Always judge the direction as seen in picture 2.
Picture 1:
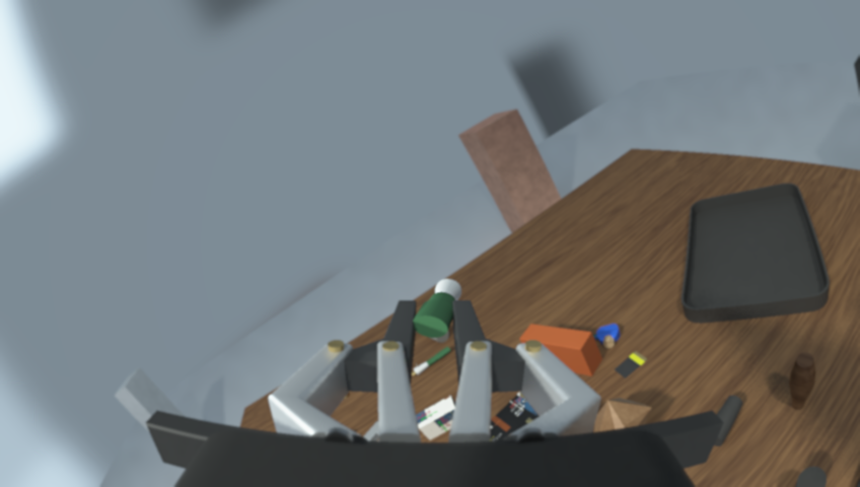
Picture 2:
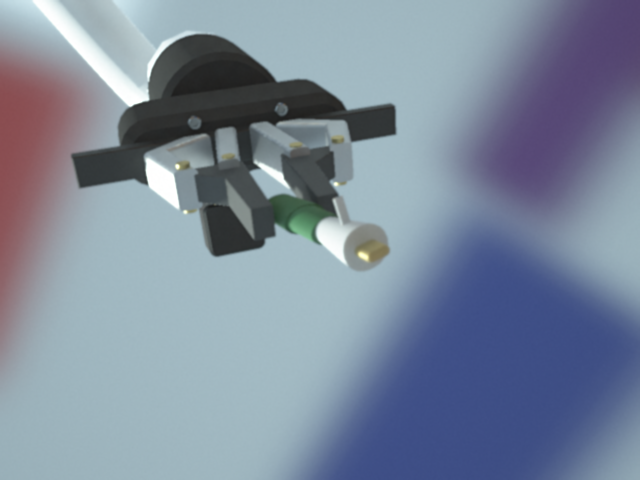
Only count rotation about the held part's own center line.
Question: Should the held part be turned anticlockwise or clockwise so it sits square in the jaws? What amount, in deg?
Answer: 11.1 degrees clockwise
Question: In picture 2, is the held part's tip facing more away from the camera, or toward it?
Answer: Toward
